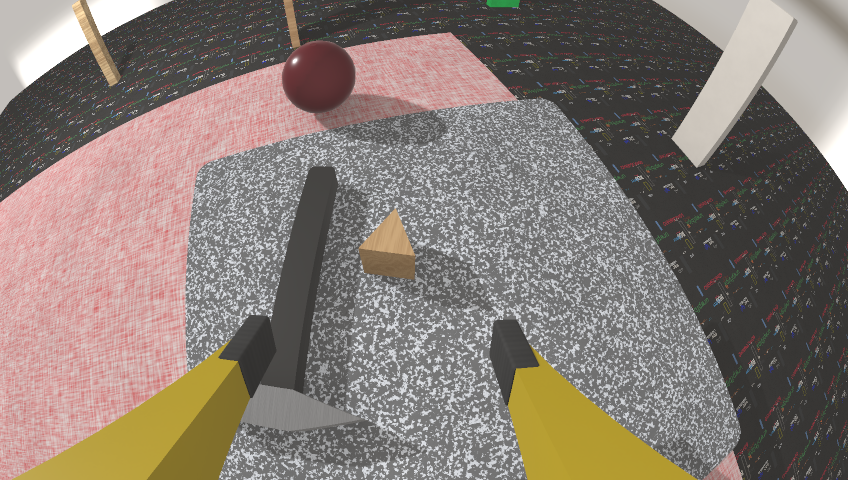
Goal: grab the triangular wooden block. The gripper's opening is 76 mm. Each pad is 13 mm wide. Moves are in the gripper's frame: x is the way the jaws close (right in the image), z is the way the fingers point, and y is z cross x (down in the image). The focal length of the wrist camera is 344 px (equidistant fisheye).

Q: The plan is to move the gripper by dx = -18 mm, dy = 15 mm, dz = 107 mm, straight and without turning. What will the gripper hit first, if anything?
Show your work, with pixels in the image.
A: Path of the gripper's tip: (379, 339) to (366, 260)
Height above the table: 76 mm to -5 mm
After 74 mm, a finger hits the hammer at (291, 287).
Answer: The hammer

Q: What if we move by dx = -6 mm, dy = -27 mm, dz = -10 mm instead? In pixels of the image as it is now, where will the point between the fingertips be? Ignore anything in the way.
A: (351, 278)

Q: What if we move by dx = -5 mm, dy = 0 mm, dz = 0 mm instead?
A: (364, 339)

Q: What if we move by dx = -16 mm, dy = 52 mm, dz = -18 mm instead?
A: (343, 469)
